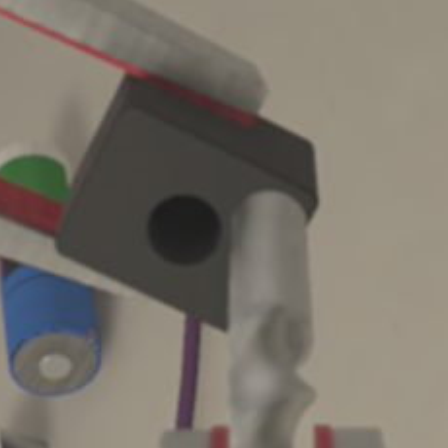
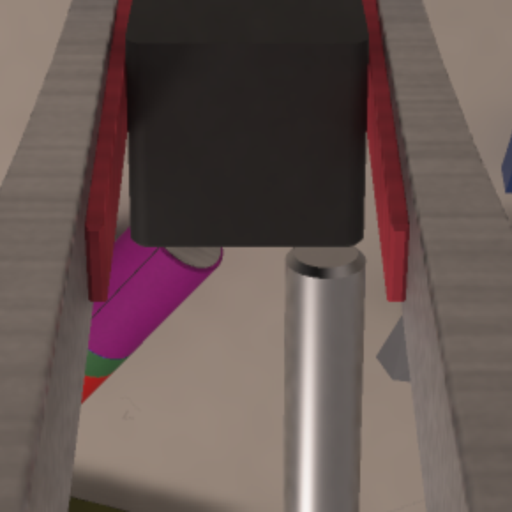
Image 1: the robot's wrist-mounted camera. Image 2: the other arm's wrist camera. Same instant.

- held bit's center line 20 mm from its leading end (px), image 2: (322, 422)
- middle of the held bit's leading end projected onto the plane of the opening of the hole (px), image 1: (268, 192)
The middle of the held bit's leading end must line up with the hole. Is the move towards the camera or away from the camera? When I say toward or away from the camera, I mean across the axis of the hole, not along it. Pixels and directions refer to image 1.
away
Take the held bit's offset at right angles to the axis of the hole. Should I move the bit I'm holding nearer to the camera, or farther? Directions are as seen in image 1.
I should move it farther.
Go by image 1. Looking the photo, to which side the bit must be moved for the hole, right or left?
Left
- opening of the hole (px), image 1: (184, 230)
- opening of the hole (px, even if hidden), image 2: (239, 186)
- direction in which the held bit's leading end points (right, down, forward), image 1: [-0.01, -0.45, 0.90]
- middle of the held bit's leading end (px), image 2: (325, 252)
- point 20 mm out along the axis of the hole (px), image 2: (240, 368)
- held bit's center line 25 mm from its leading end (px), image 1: (270, 312)
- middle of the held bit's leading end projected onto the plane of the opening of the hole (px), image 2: (327, 157)
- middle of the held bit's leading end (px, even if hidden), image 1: (269, 224)
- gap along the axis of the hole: 10.5 mm
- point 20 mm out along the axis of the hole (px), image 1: (177, 295)
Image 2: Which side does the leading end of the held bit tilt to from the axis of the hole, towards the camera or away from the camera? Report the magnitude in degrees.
0°
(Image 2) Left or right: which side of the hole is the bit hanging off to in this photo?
right
